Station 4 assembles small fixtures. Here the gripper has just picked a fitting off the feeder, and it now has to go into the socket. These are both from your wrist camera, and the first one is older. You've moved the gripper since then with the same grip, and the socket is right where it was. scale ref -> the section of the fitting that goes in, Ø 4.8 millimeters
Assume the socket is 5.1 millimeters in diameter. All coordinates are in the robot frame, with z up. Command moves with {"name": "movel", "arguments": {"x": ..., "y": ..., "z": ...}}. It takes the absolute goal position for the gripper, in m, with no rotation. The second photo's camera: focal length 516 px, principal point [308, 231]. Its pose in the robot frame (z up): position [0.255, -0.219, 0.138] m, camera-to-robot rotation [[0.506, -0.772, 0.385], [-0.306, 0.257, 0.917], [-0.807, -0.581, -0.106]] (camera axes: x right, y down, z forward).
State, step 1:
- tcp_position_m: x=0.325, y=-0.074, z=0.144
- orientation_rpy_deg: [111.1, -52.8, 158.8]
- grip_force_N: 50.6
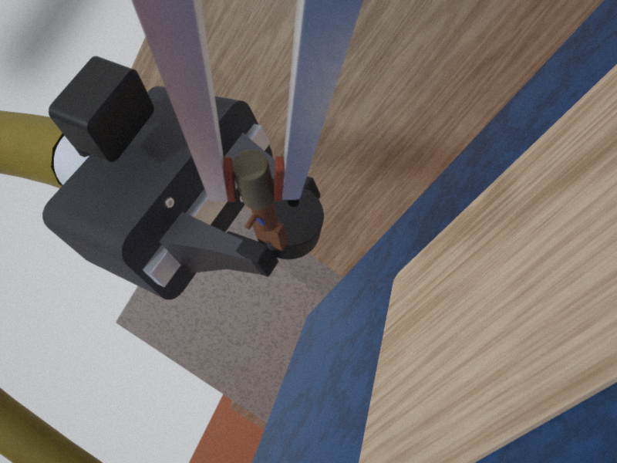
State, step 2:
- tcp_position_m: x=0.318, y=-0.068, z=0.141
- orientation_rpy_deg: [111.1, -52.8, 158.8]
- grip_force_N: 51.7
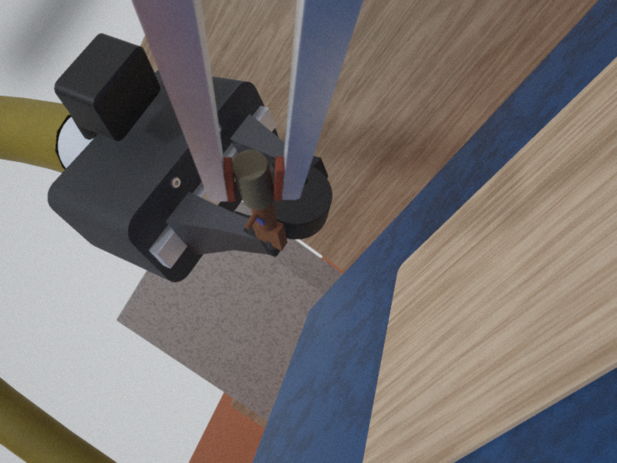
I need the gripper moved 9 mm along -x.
{"name": "movel", "arguments": {"x": 0.309, "y": -0.068, "z": 0.141}}
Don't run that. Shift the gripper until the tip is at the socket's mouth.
{"name": "movel", "arguments": {"x": 0.351, "y": -0.063, "z": 0.146}}
